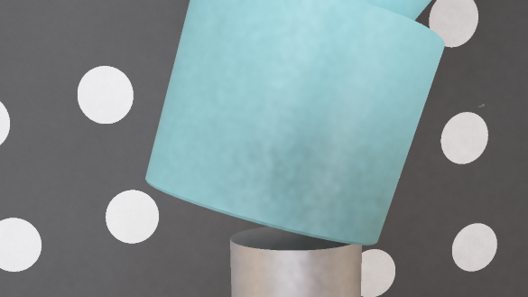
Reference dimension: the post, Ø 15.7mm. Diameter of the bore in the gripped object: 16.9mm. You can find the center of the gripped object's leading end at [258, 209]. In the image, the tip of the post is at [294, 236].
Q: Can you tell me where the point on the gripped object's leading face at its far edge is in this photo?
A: [259, 200]
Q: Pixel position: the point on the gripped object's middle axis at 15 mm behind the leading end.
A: [297, 74]
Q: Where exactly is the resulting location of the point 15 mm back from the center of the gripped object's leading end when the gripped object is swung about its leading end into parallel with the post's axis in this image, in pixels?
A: [256, 70]
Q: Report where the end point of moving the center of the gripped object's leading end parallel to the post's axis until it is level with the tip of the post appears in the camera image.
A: [258, 248]
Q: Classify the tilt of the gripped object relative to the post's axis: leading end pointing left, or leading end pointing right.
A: left
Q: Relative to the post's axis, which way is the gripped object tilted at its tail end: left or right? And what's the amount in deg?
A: 17.0° right
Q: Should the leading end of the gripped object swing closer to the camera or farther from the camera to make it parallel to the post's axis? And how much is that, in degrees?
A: 3.8° farther
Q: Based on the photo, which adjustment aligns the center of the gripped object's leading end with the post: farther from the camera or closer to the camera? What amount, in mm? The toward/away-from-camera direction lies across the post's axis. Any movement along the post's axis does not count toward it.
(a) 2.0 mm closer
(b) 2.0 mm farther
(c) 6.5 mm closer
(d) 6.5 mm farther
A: d
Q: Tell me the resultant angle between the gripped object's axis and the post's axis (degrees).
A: 17.4
